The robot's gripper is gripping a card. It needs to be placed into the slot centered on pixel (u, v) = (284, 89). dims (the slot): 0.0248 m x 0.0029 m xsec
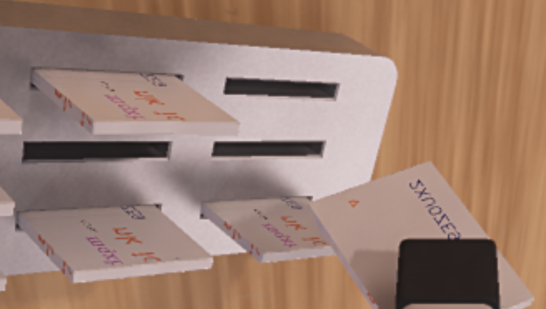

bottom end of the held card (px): (369, 184)
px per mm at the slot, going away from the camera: 4.3
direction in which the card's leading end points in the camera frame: [-0.54, -0.75, 0.38]
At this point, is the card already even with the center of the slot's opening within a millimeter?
no
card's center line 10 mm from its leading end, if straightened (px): (407, 210)
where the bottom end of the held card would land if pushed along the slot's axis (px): (274, 119)
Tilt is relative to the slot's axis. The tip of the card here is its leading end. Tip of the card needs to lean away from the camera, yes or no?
Yes
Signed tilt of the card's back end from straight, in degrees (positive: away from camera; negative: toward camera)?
+9°
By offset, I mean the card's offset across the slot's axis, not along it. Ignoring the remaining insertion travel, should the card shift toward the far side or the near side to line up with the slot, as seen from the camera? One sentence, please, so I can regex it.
It should shift toward the near side.
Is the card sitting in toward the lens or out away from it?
out
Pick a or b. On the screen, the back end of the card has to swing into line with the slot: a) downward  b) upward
b
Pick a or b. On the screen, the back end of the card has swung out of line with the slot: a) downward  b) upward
a
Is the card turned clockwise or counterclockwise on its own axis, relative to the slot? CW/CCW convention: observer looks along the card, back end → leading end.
counterclockwise
